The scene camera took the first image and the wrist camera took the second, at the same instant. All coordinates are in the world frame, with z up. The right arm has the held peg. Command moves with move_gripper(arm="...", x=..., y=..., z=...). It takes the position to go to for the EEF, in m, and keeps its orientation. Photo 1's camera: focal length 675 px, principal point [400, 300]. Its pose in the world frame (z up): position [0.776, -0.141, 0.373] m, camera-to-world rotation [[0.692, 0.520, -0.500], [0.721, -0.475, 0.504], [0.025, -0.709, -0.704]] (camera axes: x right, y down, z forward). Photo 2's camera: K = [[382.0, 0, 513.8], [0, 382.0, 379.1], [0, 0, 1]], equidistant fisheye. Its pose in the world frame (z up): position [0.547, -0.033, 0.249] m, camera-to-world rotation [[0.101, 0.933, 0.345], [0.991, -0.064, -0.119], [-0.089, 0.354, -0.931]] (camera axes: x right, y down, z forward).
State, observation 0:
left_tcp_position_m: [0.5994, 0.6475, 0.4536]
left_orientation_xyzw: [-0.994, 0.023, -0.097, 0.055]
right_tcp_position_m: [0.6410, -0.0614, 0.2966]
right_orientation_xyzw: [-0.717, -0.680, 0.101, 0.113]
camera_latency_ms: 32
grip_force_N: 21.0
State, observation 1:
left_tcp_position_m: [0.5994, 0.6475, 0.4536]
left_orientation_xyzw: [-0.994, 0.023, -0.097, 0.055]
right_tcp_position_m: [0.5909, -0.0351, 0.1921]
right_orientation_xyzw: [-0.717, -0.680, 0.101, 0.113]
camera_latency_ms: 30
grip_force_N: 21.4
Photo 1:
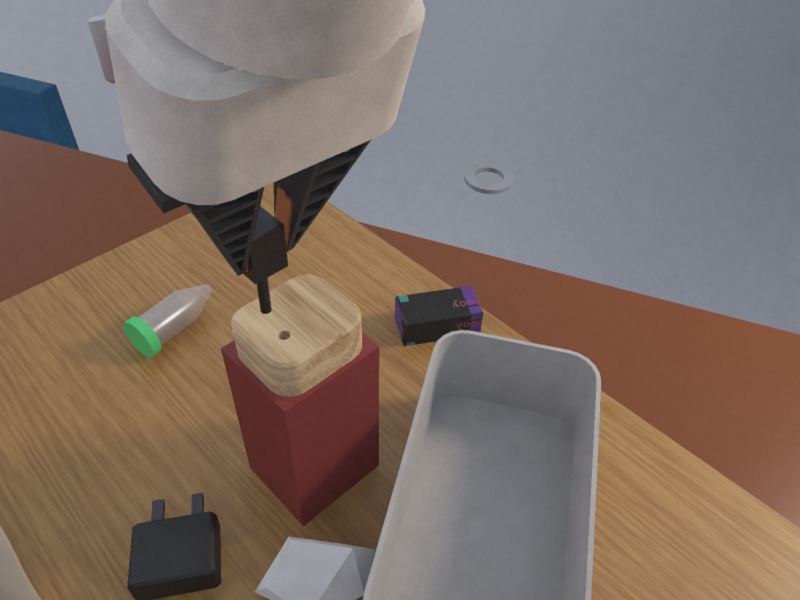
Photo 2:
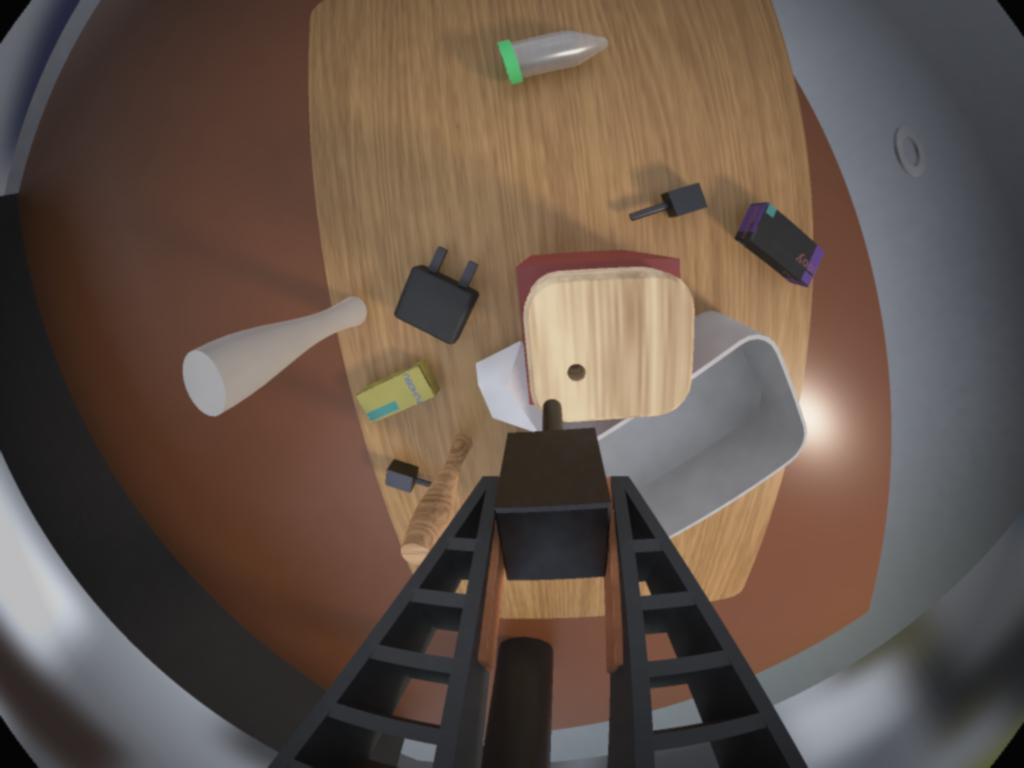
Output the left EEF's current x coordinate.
0.5994 m
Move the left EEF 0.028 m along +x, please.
move_gripper(arm="left", x=0.6274, y=0.6475, z=0.4536)
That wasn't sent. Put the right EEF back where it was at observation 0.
move_gripper(arm="right", x=0.6410, y=-0.0614, z=0.2966)
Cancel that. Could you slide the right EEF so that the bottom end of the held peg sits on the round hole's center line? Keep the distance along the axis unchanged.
move_gripper(arm="right", x=0.5900, y=-0.0273, z=0.1921)
